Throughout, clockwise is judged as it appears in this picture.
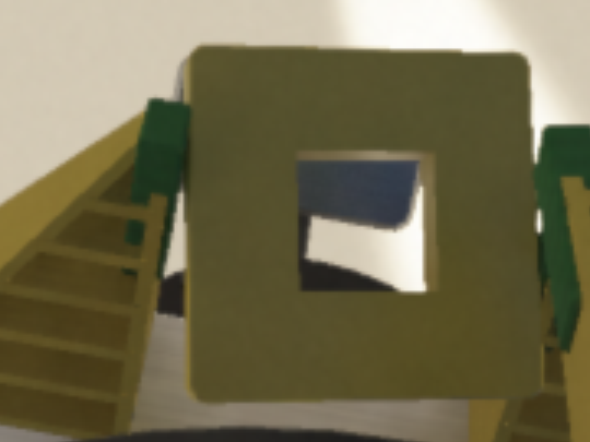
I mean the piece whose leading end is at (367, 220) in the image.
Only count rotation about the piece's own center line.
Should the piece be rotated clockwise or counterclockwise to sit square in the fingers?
Clockwise
